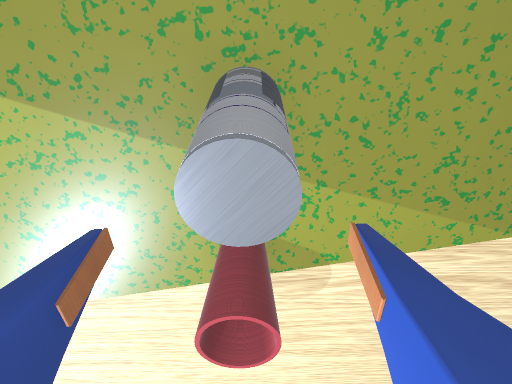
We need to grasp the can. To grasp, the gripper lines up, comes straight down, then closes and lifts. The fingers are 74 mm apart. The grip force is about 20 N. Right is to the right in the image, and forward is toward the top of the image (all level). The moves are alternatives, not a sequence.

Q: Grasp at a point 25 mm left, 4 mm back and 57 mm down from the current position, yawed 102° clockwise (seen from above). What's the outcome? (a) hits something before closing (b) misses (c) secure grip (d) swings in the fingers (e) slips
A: e

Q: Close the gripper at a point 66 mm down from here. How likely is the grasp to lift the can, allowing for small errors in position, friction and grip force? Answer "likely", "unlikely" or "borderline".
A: likely

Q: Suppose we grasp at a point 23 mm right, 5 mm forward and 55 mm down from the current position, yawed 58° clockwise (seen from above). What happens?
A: It slips out as the fingers close.

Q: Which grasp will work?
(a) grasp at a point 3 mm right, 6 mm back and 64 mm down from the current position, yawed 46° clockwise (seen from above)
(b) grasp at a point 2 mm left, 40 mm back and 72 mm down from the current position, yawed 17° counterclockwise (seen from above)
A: (a)

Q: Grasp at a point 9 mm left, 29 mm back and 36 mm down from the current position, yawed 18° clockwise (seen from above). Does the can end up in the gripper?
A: No

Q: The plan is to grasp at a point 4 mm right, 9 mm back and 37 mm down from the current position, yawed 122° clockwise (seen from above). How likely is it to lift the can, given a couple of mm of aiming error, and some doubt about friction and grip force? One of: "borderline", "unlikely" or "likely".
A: borderline

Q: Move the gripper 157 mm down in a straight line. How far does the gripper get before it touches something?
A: About 100 mm

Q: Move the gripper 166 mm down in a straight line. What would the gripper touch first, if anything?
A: The can

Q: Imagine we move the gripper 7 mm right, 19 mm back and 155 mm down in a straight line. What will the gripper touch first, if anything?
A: The can
